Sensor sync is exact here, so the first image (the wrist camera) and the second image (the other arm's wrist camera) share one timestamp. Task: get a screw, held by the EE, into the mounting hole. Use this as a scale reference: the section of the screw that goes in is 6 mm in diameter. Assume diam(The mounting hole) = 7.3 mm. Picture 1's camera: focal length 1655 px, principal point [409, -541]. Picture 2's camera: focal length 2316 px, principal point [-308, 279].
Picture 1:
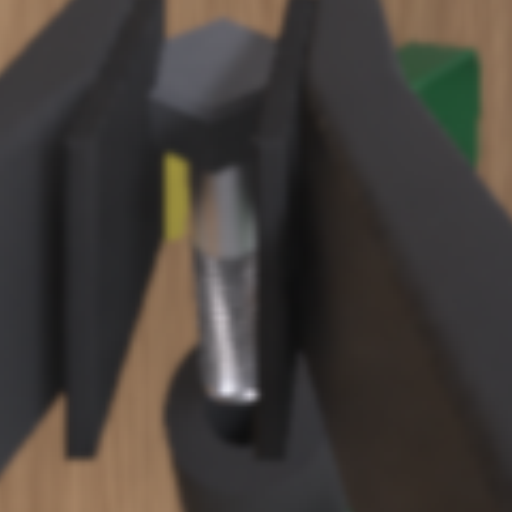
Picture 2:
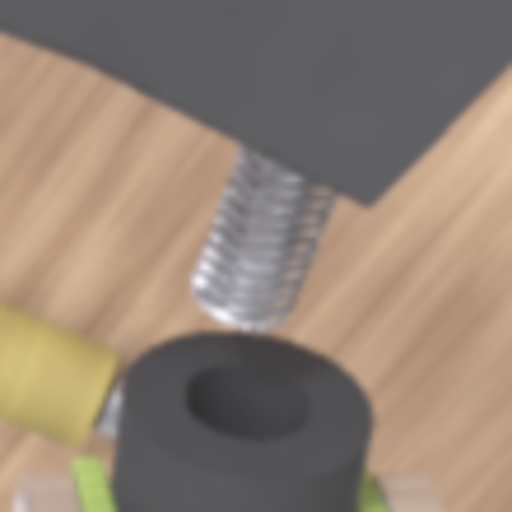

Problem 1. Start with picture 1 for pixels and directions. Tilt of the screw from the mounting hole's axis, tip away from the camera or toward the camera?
Toward
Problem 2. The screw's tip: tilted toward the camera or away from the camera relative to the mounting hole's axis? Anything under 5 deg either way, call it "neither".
Toward
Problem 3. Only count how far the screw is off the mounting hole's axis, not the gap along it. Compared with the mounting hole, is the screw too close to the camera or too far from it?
Too close
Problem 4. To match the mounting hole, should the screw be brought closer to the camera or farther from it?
Farther
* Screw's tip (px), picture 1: [237, 370]
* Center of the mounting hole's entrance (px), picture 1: [248, 402]
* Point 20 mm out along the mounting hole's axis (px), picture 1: [224, 257]
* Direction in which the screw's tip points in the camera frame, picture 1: [0.01, 0.93, 0.37]
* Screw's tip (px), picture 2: [239, 299]
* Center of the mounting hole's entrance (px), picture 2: [247, 401]
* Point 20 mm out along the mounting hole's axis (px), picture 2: [298, 100]
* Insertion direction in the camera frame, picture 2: [0.00, 0.82, 0.57]
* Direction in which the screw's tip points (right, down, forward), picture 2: [-0.17, 0.79, 0.59]
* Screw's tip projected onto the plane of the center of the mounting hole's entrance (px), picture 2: [223, 400]
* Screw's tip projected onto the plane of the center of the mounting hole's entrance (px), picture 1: [246, 419]
